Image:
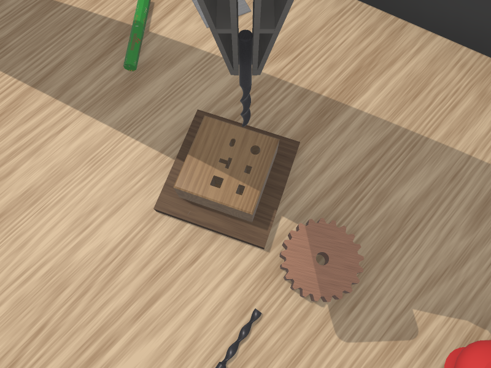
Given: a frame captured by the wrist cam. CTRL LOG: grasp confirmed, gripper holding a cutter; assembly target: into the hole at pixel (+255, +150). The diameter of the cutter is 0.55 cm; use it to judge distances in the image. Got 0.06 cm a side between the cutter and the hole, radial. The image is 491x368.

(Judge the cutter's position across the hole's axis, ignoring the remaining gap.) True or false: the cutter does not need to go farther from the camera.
False

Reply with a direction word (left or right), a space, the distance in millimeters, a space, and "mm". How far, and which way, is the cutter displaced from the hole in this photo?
left 6.5 mm

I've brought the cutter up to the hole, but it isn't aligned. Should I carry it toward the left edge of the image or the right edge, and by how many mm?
The right edge, 6.5 mm

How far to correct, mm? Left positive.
-6.5 mm
